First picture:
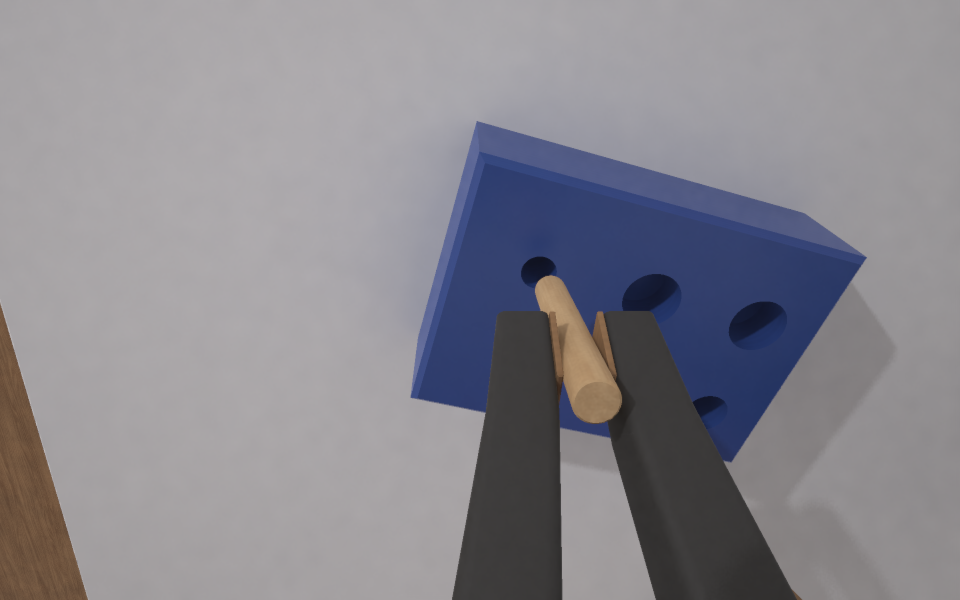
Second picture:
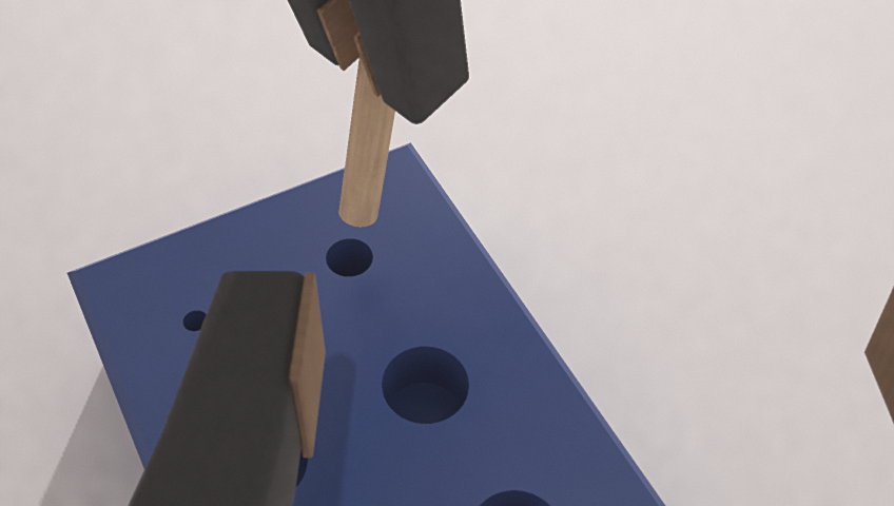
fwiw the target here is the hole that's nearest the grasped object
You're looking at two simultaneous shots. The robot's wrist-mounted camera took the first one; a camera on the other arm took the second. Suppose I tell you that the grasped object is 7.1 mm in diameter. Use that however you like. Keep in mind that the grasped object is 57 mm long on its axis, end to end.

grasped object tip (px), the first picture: (550, 290)
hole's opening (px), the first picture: (538, 272)
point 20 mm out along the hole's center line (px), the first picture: (548, 312)
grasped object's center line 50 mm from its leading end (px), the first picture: (588, 381)
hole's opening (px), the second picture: (349, 257)
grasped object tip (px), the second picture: (358, 215)
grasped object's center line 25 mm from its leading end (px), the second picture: (374, 104)
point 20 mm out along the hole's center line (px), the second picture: (344, 191)
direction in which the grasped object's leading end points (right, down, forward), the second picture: [-0.17, 0.71, 0.69]
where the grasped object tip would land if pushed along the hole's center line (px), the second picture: (360, 255)
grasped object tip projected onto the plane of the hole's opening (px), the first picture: (543, 266)

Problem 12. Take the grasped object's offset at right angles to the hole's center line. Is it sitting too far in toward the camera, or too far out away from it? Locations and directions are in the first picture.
Too far in toward the camera

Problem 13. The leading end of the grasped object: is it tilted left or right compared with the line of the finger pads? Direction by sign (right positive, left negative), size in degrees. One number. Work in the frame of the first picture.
0

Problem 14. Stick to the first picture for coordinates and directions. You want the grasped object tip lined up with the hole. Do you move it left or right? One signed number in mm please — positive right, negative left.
-1.6

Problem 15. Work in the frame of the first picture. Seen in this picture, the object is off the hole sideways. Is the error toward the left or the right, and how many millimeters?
Toward the right, 1.6 mm

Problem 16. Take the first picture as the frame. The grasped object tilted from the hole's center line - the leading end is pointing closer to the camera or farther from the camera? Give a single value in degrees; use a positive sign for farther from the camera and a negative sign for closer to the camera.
12

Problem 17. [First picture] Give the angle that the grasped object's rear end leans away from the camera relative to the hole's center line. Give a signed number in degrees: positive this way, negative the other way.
-12

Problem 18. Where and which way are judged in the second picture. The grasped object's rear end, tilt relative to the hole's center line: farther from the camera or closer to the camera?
farther

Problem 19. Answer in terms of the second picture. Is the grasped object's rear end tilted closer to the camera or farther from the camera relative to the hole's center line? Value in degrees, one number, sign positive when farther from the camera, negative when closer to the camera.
9
